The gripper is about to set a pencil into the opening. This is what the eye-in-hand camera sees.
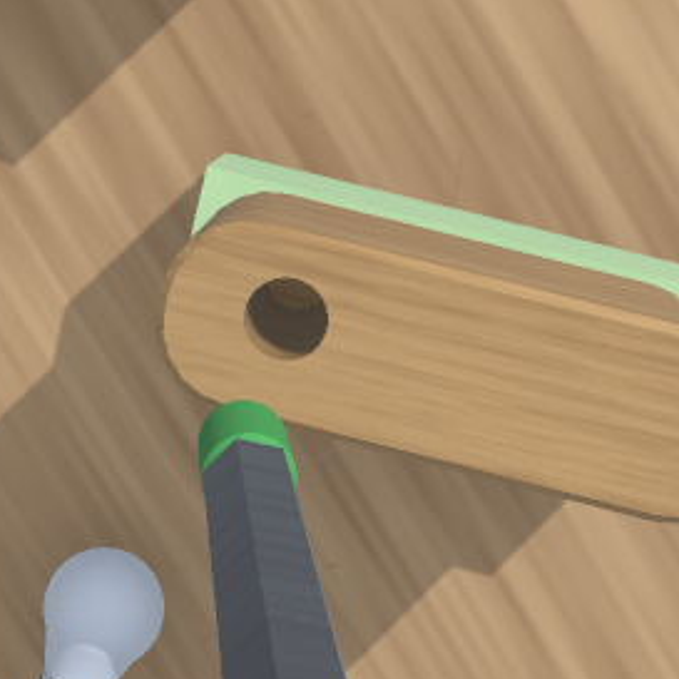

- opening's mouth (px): x=285, y=319
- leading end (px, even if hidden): x=242, y=440
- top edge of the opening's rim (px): x=286, y=277
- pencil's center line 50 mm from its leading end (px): x=279, y=644
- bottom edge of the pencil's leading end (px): x=241, y=474
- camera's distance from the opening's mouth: 18.2 cm
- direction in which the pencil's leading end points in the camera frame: [-0.03, -0.23, 0.97]

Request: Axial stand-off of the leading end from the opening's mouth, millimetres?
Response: Can't tell exactly when looking along the axis: about 18 to 37 mm. A side view would settle it.
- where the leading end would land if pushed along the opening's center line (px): x=256, y=397
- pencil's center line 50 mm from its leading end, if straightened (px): x=187, y=606

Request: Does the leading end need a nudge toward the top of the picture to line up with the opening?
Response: yes

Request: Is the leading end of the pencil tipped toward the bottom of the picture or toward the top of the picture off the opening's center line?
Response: up

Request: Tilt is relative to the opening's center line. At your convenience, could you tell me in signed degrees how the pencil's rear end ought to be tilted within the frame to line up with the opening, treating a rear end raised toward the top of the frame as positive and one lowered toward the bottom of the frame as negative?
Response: +3°

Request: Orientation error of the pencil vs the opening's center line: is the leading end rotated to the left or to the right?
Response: left
